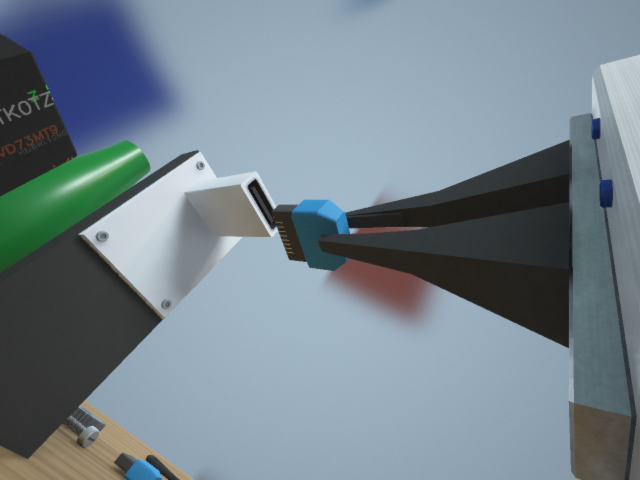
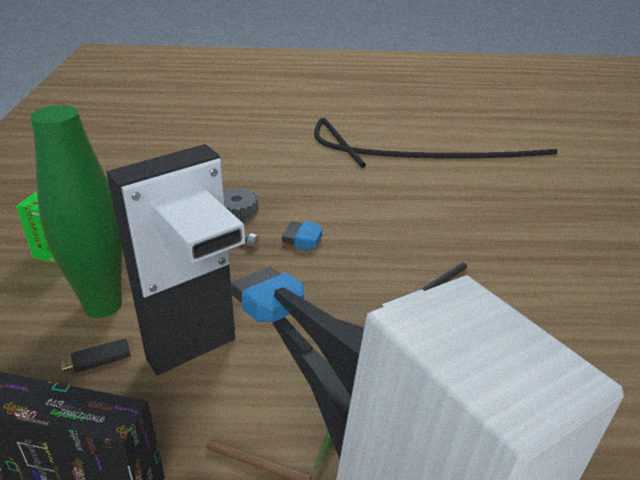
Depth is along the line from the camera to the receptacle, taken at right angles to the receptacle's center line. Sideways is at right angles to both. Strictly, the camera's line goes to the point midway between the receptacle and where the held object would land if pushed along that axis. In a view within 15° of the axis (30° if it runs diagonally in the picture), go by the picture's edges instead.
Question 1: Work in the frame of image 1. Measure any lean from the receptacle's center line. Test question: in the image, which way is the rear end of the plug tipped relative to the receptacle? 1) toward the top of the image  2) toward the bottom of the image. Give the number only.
2

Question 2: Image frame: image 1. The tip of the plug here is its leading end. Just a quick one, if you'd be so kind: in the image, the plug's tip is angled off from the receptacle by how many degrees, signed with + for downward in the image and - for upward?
-3.6°

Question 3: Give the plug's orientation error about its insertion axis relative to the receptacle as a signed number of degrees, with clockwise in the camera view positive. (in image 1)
5.6°

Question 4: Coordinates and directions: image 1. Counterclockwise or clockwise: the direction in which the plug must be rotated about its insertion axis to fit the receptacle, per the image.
counterclockwise

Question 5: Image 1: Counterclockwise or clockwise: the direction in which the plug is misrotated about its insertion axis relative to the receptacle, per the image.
clockwise

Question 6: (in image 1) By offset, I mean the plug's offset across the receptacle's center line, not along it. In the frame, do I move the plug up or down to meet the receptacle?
up

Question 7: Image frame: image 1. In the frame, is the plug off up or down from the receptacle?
down

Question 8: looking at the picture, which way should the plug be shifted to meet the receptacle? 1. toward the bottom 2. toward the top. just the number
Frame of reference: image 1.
2

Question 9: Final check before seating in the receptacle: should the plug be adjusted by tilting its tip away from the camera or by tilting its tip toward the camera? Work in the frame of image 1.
It should be adjusted by tilting its tip 5.6° away from the camera.

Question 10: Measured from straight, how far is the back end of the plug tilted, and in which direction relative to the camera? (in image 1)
5.6°, away from the camera

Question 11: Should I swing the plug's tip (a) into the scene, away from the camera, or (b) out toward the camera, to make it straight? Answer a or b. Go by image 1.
a

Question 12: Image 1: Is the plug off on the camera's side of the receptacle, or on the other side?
the camera's side
